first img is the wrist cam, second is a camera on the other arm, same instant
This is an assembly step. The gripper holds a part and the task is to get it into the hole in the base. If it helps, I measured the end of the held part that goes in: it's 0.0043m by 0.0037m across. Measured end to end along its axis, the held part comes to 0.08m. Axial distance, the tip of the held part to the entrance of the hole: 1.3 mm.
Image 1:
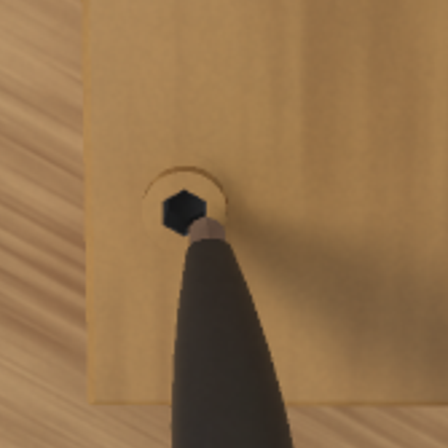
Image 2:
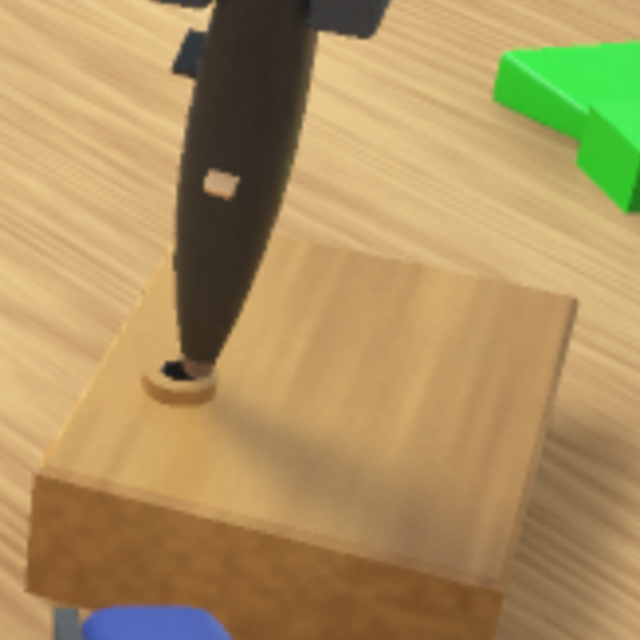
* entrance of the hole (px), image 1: (184, 213)
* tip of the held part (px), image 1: (205, 226)
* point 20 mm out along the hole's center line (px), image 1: (173, 274)
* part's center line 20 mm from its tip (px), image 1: (220, 357)
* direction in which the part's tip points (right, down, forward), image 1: [-0.12, -0.53, 0.84]
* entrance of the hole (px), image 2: (180, 370)
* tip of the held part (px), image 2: (197, 370)
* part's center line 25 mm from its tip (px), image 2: (222, 242)
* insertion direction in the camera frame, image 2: [-0.02, 0.80, 0.60]
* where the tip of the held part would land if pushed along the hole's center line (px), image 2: (196, 379)
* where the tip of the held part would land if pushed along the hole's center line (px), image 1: (205, 222)
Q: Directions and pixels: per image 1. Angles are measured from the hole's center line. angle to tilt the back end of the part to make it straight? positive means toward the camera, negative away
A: +20°
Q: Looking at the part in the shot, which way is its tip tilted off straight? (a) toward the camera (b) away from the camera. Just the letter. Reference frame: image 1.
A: a
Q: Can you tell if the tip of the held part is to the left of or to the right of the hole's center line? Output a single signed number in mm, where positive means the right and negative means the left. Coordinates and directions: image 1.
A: +2
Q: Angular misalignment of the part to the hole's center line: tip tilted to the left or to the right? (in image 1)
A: left
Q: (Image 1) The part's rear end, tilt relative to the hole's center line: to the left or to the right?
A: right
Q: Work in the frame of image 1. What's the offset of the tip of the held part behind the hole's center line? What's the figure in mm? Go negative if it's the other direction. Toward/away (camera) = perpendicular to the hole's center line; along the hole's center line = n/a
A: +1
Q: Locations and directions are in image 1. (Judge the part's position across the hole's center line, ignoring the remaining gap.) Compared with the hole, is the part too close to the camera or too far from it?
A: Too far
